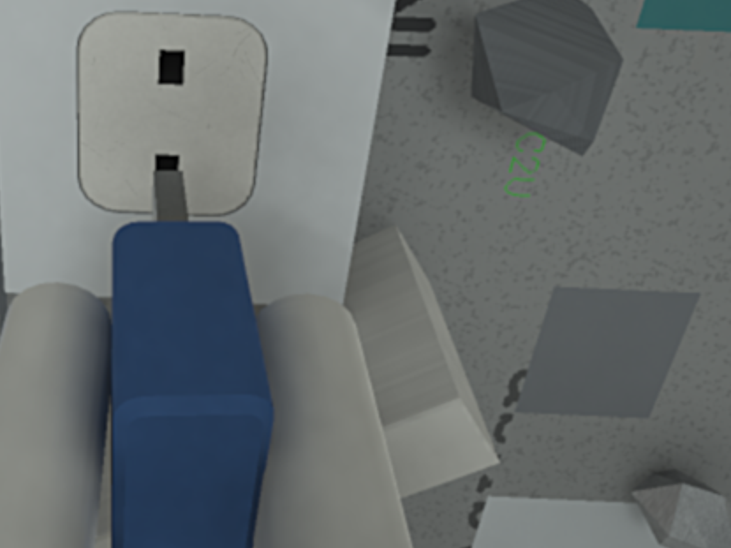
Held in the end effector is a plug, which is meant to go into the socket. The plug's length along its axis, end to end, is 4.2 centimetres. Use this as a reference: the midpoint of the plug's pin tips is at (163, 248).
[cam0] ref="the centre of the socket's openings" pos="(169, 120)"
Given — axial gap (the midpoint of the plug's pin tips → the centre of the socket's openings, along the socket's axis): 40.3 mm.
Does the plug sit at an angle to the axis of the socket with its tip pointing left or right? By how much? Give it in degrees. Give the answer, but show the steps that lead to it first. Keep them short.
Tip at (163, 248)
30 mm back along its center line: (178, 423)
If it were straight, that would be at (158, 411)
The difference has a component of 20.7 px right
At about 8.75 px/mm, that's 20.7 / 8.75 = 2.4 mm
Its back end leans asin(2.4 / 30) = 5° that way, so its tip points left
Final answer: Left, 5°
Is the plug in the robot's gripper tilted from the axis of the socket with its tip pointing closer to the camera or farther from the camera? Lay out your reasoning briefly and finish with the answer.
If it were straight, the plug would be seen about 38° from end-on
It's seen about 41° from end-on
Its back end leans 41 - 38 = 3° farther from the camera, so its tip points closer to the camera
Final answer: Closer
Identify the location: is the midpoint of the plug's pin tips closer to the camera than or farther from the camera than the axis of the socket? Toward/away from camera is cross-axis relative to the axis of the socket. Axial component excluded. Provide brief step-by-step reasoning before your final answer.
Tip at (163, 248), socket at (169, 120)
Gap along the axis ≈ 40.3 mm
Pushed straight in, it lands at (168, 115)
Its miss has a component of 5.4 px closer to the camera
Scale that way ≈ 4.67 px/mm
Offset = 5.4 / 4.67 = 1.2 mm
Final answer: Closer
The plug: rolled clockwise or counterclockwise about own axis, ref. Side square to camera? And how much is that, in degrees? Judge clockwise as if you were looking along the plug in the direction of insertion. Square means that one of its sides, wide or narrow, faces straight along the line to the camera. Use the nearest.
Clockwise, 6°
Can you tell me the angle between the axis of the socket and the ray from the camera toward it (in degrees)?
29°
